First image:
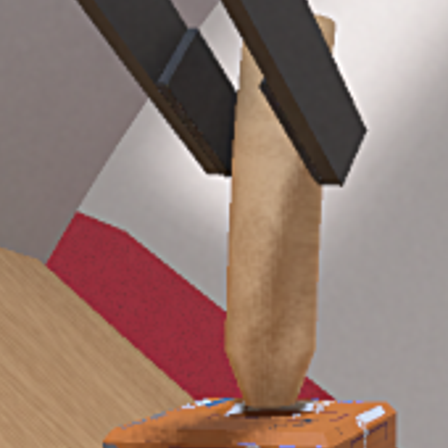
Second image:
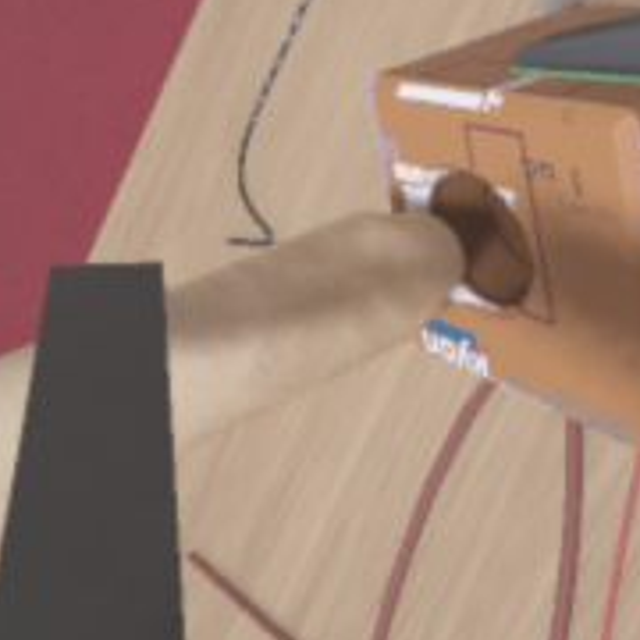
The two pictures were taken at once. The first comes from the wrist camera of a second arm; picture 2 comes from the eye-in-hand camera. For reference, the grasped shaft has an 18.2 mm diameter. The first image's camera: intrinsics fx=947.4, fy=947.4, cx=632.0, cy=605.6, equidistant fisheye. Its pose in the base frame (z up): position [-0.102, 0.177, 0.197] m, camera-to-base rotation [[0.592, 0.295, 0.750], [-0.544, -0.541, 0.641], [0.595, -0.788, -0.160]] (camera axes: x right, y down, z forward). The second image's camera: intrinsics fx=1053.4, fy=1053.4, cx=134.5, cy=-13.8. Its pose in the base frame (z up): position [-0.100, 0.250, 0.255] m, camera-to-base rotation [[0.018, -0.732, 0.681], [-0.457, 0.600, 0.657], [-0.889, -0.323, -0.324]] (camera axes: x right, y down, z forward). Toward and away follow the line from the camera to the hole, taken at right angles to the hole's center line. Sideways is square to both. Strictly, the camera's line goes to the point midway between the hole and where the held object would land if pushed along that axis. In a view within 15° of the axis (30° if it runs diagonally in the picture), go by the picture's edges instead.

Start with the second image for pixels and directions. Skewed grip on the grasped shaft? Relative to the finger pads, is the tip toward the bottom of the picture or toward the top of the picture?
up
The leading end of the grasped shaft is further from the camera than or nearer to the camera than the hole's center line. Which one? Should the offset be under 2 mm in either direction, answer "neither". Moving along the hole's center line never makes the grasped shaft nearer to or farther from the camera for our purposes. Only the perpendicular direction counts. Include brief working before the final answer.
The second image: tip at [438, 249], hole at [470, 241]
The first image: tip at [270, 403], hole at [270, 409]
Let g be the gap along the axis, d the offset away from the second image's camera, and s the offset downward in the second image
s ≈ -0.9 mm
In the second image it looks 4.4 mm out along the axis: 0.8 g + 0.6 d = 4.4
In the first image it looks 1.1 mm out along the axis: 0.99 g + 0.13 d - 0.02 s = 1.1
Solving: g = 0.2 mm, d = 7.1 mm
Final answer: further
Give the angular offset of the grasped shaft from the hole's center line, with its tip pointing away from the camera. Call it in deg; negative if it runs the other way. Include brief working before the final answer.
If it were straight, the grasped shaft would be seen about 55° from end-on
It's seen about 55° from end-on
Its back end leans 55 - 55 = 0°
Final answer: 0
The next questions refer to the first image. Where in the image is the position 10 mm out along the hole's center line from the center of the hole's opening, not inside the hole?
[270, 357]
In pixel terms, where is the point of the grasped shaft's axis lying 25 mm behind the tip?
[272, 277]
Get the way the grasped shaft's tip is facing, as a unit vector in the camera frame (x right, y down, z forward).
[-0.07, 0.94, 0.32]
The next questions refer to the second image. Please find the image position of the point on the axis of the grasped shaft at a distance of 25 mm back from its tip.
[293, 314]
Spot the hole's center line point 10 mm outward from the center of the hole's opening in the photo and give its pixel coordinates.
[413, 267]
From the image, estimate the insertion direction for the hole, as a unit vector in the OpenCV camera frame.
[0.88, -0.24, 0.42]
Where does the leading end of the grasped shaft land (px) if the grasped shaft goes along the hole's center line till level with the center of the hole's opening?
[438, 248]
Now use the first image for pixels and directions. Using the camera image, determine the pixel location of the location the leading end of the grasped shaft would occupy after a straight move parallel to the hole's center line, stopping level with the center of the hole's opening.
[270, 404]
